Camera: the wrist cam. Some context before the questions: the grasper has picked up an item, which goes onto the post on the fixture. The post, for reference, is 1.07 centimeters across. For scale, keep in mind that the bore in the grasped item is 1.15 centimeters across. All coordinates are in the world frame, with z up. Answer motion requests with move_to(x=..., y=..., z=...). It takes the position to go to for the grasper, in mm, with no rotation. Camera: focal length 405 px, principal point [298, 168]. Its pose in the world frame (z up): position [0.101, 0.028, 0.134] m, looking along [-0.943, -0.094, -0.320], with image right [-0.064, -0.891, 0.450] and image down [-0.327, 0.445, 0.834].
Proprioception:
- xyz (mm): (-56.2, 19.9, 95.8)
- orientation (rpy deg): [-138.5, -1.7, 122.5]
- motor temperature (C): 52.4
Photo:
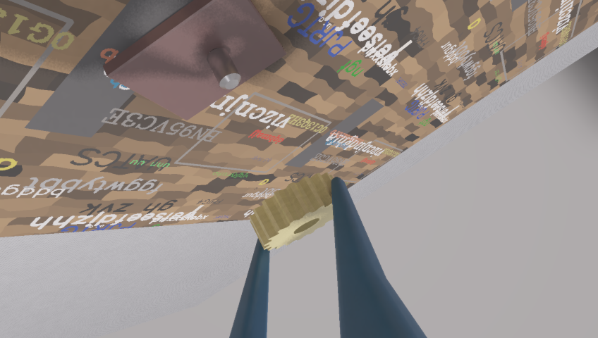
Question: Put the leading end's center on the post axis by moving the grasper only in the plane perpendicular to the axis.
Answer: move_to(x=-62.2, y=19.6, z=95.8)
